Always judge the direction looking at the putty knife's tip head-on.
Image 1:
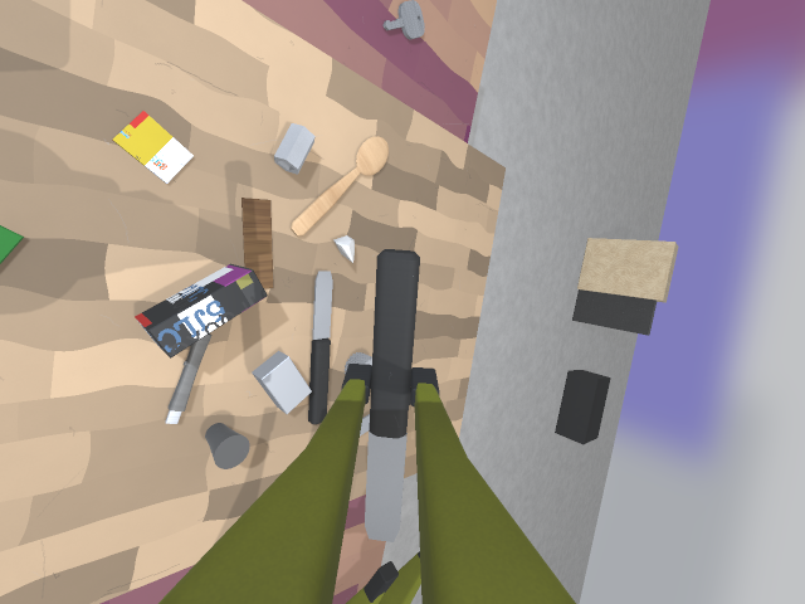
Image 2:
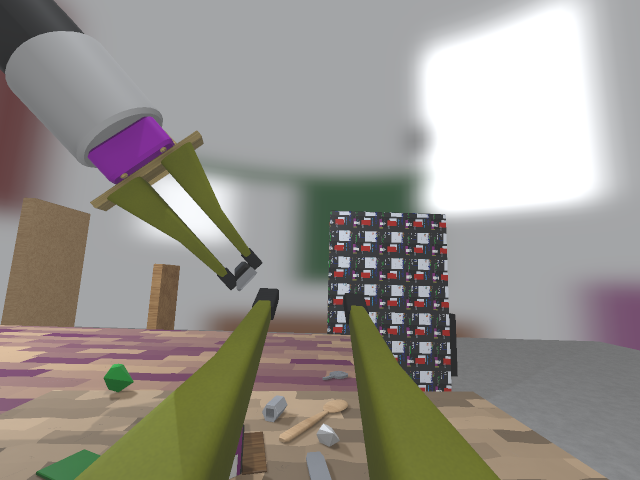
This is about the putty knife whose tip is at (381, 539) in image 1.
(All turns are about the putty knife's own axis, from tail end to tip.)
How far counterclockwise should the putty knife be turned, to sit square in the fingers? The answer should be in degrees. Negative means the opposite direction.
-5

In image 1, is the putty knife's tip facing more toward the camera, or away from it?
Away
